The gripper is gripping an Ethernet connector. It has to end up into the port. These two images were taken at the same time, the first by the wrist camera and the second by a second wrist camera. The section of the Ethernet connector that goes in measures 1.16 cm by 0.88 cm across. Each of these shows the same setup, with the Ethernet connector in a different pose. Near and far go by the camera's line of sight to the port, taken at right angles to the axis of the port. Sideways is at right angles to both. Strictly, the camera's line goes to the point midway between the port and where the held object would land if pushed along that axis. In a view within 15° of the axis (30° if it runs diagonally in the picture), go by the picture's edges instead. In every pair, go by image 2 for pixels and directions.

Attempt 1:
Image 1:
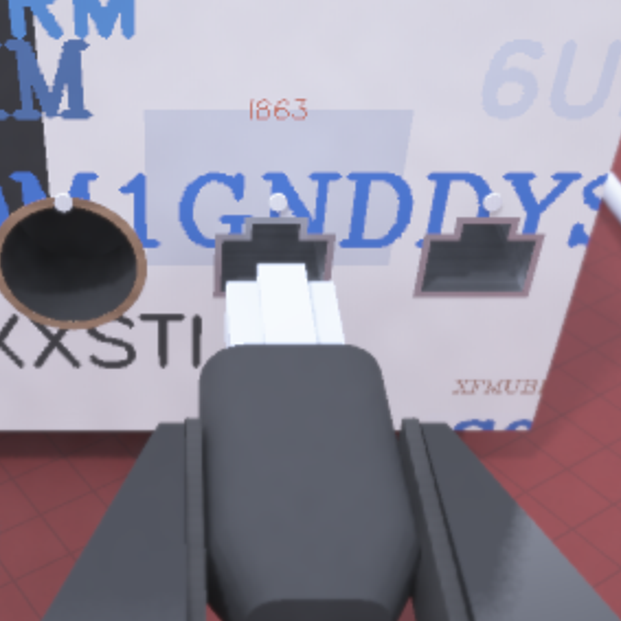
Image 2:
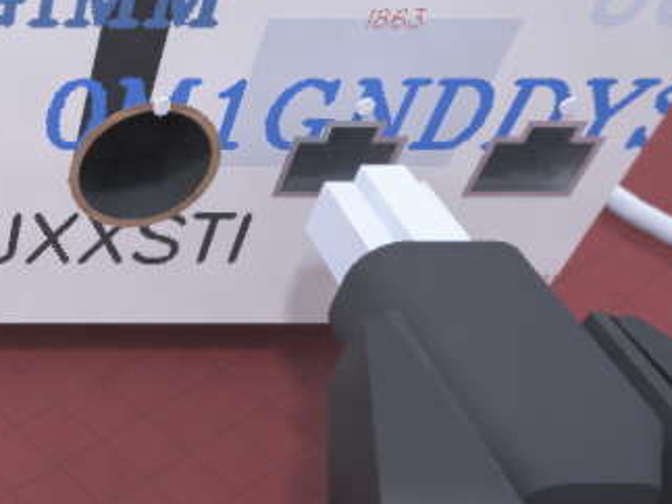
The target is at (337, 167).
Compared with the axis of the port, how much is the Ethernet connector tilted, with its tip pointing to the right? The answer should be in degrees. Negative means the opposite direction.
0.0
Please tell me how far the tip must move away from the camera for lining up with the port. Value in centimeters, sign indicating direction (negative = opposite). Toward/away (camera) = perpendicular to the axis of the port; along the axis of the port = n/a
0.0
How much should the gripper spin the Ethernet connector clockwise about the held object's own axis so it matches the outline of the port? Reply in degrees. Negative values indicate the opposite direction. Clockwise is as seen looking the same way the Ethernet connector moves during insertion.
0.0
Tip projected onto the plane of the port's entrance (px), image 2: (337, 167)

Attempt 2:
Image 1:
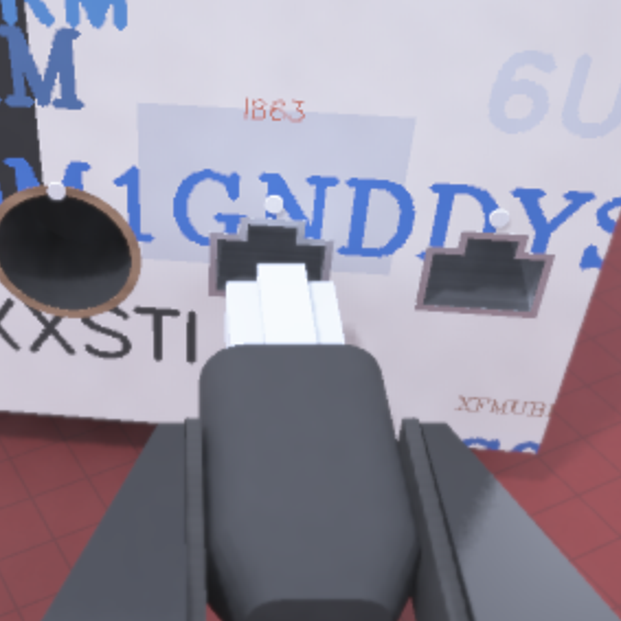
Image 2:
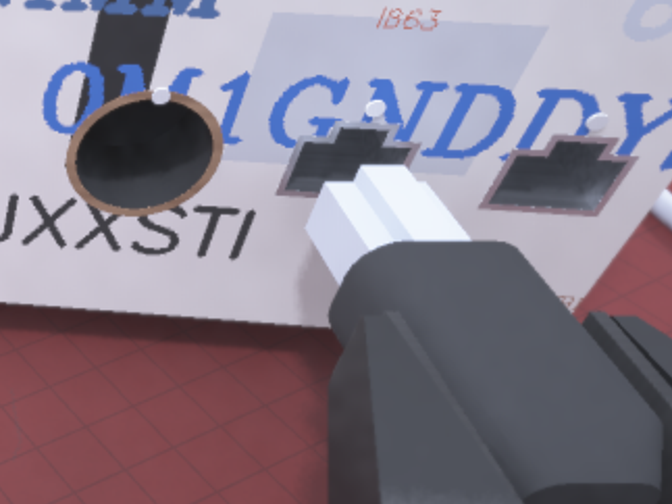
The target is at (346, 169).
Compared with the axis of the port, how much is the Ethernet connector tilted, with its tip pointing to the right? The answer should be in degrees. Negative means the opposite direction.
-6.5
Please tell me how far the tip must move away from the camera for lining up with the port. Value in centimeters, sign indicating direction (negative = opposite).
-0.2
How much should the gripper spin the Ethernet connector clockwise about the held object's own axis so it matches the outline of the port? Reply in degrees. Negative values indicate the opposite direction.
0.0
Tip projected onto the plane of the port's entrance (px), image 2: (352, 180)

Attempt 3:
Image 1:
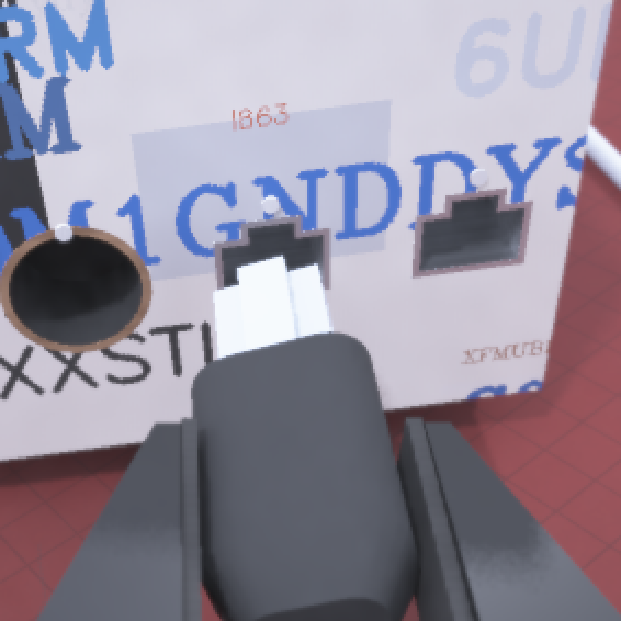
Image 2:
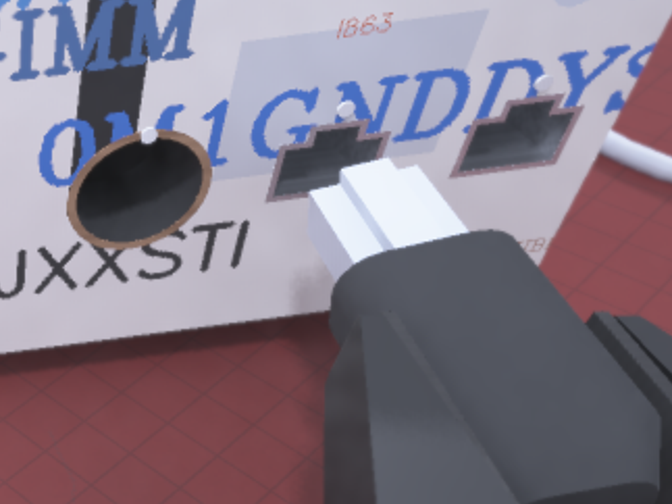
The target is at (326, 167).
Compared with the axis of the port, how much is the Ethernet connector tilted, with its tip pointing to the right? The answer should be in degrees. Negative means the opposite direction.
3.4
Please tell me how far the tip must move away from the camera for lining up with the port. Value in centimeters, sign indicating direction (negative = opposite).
0.3
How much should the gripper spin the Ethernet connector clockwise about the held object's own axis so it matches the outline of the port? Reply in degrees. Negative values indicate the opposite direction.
11.7
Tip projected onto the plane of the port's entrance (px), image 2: (319, 150)

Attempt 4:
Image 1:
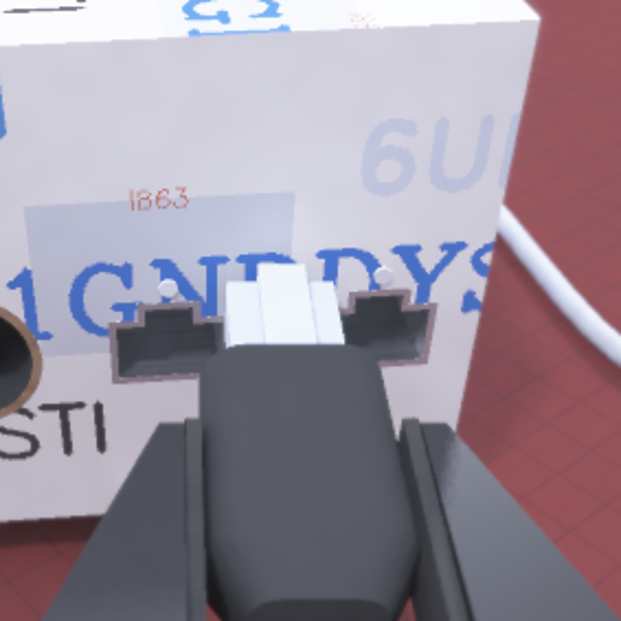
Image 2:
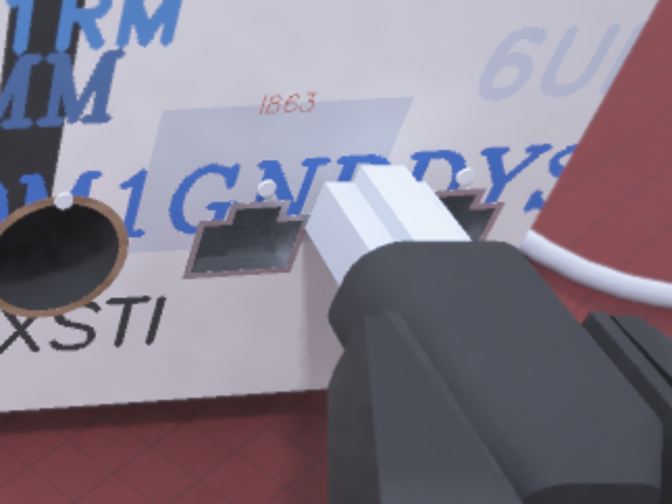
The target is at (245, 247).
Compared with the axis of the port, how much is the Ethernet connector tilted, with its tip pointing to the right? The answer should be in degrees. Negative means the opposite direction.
4.5
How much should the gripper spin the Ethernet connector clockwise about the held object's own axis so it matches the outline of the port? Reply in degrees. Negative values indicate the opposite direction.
-1.0
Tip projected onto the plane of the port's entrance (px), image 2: (359, 200)
